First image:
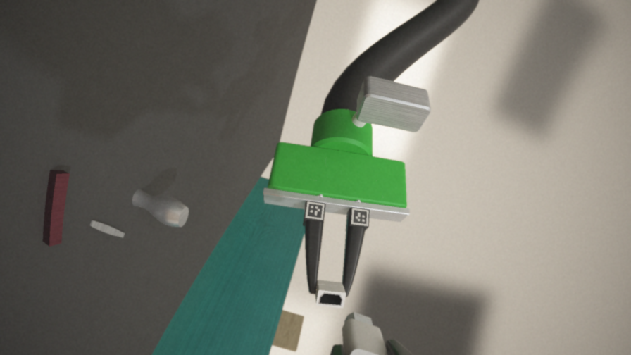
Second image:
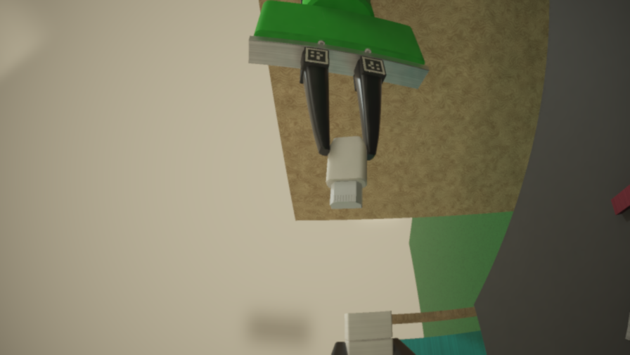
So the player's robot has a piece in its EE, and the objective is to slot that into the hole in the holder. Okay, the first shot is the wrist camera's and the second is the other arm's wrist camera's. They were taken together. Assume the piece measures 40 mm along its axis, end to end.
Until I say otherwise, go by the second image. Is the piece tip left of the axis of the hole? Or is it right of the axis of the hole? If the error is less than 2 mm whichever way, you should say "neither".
Left
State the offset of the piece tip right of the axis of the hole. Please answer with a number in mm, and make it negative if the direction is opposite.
-8.4
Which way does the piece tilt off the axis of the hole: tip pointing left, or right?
Left
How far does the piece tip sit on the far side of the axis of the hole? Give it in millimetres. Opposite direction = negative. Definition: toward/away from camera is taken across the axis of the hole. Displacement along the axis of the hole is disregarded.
-12.2
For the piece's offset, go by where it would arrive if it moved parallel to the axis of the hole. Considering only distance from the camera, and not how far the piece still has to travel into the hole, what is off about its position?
It is too close to the camera
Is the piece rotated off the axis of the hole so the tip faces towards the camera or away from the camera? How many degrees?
2° towards
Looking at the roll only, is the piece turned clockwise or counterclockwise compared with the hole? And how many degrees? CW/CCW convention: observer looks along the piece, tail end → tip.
15° clockwise
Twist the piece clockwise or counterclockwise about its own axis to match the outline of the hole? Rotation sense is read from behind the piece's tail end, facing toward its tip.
Counterclockwise
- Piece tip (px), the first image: [359, 320]
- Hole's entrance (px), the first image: [331, 299]
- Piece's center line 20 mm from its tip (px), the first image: [362, 337]
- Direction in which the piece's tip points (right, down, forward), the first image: [0.05, 0.00, 1.00]
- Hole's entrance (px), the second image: [367, 312]
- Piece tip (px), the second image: [345, 205]
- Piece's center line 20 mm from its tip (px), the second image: [347, 171]
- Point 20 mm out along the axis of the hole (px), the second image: [365, 273]
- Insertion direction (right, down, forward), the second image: [0.00, 0.88, -0.48]
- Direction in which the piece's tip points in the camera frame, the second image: [-0.09, 0.87, -0.49]
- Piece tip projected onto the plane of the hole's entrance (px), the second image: [349, 312]
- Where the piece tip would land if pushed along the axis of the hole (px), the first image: [346, 288]
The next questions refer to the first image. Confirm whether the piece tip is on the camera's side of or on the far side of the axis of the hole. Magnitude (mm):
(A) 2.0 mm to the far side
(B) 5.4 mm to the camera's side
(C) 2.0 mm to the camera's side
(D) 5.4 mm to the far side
B
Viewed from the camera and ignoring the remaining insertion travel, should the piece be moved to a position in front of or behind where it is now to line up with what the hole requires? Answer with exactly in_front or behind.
behind
